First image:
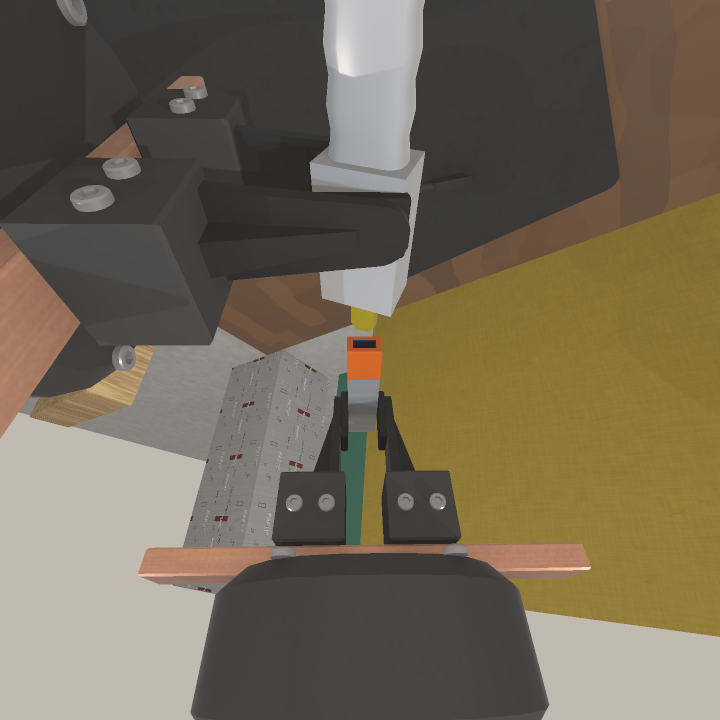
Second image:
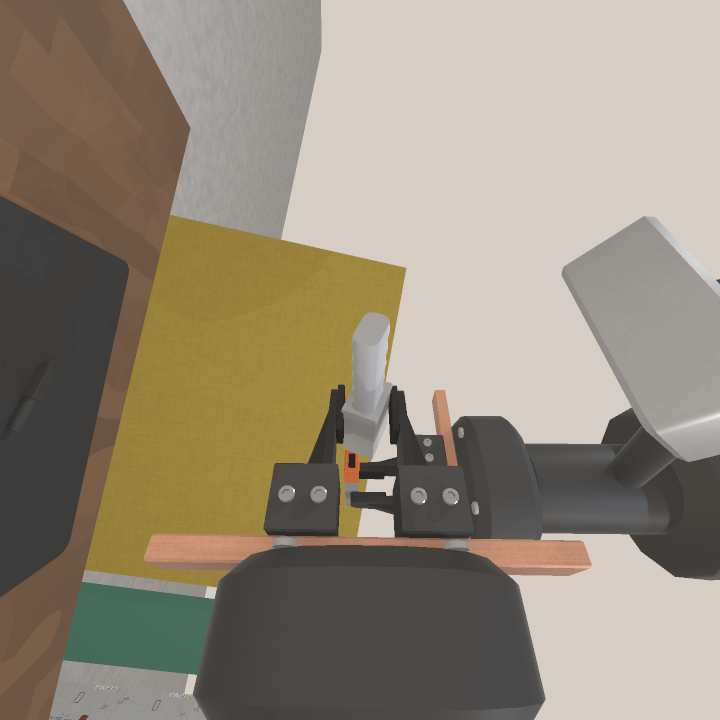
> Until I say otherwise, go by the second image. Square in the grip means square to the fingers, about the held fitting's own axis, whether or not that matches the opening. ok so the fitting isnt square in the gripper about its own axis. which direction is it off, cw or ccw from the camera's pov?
cw
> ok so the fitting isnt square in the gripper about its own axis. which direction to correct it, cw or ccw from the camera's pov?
ccw
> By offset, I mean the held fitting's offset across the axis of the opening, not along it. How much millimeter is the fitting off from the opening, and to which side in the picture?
5.2 mm to the right
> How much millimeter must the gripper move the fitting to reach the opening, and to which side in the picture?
5.2 mm to the left
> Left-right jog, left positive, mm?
5.2 mm
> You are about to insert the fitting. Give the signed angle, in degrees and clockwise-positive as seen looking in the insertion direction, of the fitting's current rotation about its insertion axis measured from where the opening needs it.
+22°
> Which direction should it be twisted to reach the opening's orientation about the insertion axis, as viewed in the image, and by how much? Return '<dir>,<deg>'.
counterclockwise,22
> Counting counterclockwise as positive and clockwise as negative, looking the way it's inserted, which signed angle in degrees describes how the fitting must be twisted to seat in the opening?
22°
